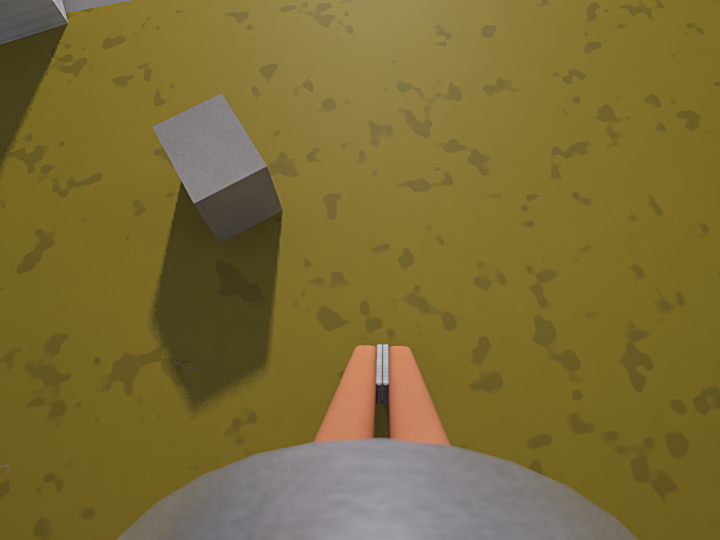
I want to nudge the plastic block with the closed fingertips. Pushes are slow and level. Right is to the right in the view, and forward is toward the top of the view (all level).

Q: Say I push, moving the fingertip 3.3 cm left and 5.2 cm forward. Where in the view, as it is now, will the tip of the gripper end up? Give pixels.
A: (276, 192)

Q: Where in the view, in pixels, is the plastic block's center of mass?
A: (220, 170)

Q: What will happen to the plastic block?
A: It slides, and turns counterclockwise by about 10° (seen from above).
